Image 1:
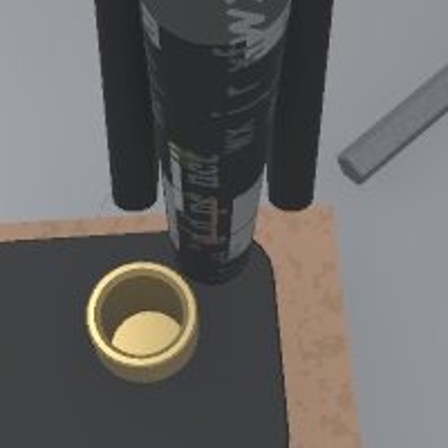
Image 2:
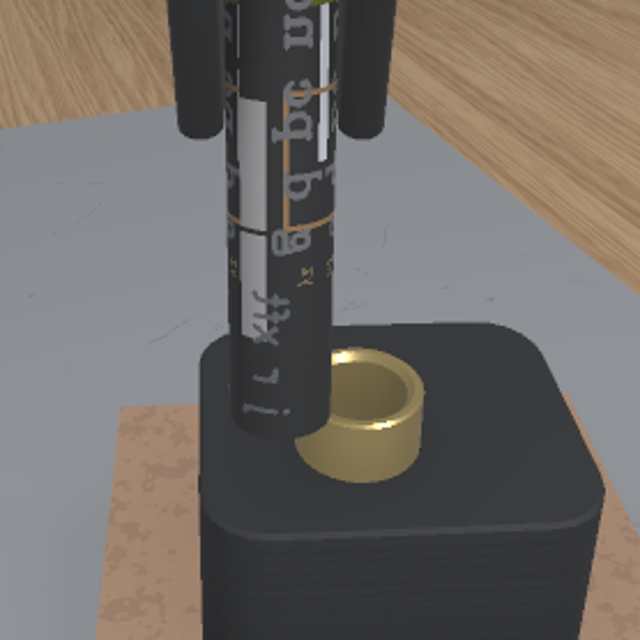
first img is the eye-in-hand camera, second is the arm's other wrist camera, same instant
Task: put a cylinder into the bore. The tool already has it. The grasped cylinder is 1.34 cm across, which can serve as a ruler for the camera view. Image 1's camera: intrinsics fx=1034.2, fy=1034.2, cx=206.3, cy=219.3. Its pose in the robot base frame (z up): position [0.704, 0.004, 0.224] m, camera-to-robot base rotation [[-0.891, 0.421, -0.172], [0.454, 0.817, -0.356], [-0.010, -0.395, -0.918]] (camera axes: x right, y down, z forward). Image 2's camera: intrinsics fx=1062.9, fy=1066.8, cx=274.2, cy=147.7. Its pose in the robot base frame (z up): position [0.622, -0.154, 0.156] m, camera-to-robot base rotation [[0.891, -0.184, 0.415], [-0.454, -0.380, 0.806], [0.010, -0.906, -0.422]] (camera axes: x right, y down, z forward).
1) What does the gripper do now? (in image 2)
Swing the cylinder's back end 6.6° toward the viewer, pivoting on its tip. Shift the cylinder 10.9 mm to the right and 11.1 mm away from the viewer. Then slide it straight in.
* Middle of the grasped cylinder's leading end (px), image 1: (211,245)
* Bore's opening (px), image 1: (141,312)
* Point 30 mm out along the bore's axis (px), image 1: (126,244)
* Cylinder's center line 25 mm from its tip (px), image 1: (211,199)
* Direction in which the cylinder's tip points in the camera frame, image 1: [0.00, 0.29, 0.96]
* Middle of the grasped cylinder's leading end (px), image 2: (280,410)
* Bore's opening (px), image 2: (359,384)
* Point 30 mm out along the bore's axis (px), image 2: (369,198)
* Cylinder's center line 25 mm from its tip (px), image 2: (280,236)
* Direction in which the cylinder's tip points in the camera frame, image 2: [0.00, 0.95, 0.31]
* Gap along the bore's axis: 3.6 mm
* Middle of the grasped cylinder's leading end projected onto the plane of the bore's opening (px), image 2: (279,432)
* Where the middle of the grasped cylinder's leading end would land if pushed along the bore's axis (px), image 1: (211,253)
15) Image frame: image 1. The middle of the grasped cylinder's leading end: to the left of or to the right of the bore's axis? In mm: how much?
Right, 12.6 mm
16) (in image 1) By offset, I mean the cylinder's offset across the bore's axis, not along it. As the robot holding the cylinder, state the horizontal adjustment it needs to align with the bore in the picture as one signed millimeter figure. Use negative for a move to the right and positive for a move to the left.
+12.6 mm
